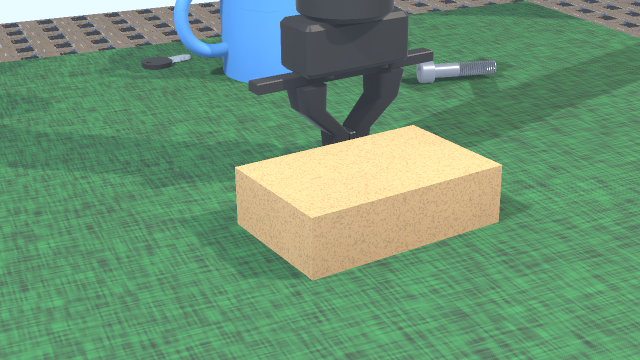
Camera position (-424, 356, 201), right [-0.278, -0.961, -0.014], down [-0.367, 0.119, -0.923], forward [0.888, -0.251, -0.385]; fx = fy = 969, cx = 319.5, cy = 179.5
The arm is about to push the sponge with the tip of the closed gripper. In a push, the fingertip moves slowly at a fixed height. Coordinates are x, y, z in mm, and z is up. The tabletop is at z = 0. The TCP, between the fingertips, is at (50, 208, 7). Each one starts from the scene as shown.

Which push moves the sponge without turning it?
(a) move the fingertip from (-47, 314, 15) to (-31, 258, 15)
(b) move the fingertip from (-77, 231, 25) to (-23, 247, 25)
(a)

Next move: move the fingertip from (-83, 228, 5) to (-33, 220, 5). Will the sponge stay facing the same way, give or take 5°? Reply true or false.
true

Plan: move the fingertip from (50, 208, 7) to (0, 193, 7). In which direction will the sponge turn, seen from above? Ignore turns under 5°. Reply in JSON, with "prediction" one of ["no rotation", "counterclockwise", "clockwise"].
{"prediction": "clockwise"}

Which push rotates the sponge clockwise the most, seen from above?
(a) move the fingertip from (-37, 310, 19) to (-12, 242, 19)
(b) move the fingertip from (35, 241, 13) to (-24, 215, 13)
(a)

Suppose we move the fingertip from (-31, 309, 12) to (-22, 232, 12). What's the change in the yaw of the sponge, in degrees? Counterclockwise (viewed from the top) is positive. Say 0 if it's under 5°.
0

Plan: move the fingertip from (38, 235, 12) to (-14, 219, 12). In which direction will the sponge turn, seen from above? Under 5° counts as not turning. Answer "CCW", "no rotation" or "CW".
no rotation

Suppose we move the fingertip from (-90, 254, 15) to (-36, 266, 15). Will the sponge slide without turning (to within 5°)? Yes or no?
No

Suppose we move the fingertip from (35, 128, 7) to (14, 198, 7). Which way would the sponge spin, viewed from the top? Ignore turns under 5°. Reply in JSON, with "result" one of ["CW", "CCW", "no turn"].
{"result": "CCW"}

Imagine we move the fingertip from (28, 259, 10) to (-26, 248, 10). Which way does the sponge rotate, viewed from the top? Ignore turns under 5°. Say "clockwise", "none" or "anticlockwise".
anticlockwise

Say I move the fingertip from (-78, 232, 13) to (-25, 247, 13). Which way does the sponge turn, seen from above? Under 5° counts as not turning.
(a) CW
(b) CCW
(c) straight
a
